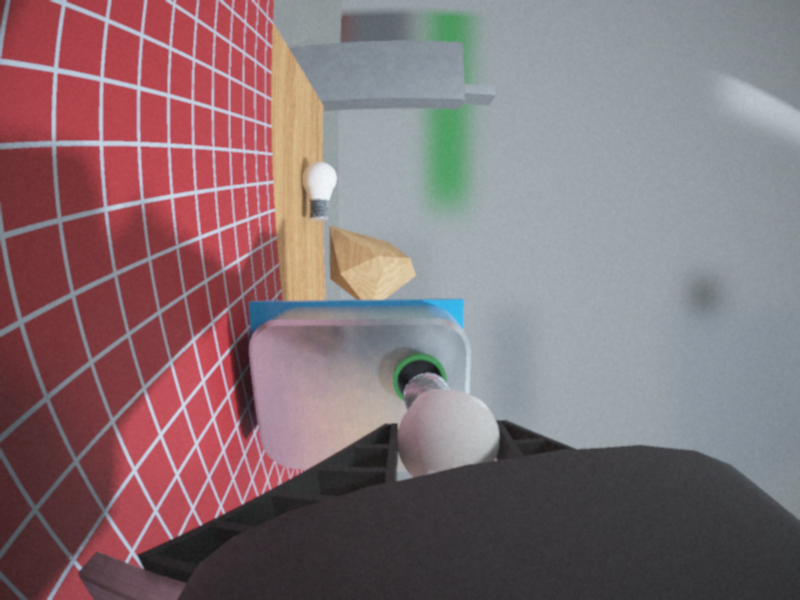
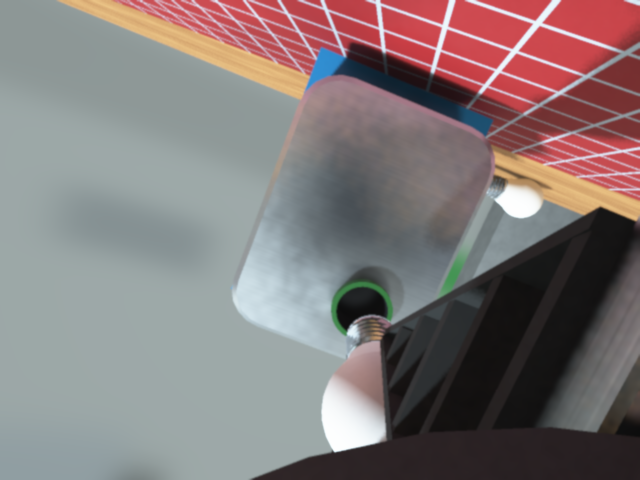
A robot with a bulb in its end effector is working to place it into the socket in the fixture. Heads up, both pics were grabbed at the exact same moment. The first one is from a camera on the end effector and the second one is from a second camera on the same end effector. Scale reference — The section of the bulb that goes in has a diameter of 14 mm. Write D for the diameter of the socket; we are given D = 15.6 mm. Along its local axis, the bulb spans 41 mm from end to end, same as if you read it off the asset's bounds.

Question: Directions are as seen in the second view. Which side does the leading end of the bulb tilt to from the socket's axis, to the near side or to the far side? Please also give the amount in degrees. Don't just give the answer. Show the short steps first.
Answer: If it were straight, the bulb would be seen about 25° from end-on
It's seen about 29° from end-on
Its tail end leans 29 - 25 = 4° to the far side, so its leading end points to the near side
=> 4° to the near side

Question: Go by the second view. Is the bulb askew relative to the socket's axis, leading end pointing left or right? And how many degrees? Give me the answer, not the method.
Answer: 4° right

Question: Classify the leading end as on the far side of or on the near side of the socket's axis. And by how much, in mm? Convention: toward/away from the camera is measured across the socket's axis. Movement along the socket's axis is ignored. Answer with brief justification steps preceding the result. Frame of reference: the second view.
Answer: The second view: leading end at (371, 337), socket at (362, 311)
The first view: leading end at (426, 394), socket at (419, 381)
Let g be the gap along the axis, d the offset away from the second view's camera, and s the offset to the right in the second view
s ≈ 0.7 mm
In the second view it looks 7.3 mm out along the axis: 0.36 g + 0.93 d - 0.01 s = 7.3
In the first view it looks 4.2 mm out along the axis: 0.35 g - 0.43 d - 0.83 s = 4.2
Solving: g = 15.8 mm, d = 1.7 mm
=> 1.7 mm to the far side
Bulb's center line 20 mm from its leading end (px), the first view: (439, 423)
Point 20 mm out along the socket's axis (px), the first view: (424, 404)
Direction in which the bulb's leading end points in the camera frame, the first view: [-0.11, -0.14, 0.98]
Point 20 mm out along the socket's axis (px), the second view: (369, 339)
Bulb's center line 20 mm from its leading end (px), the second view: (378, 383)
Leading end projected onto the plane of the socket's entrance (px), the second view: (365, 316)
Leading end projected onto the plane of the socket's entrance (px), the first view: (422, 376)

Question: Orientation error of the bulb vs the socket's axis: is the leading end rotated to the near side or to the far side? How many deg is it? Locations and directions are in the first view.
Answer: 1° to the near side
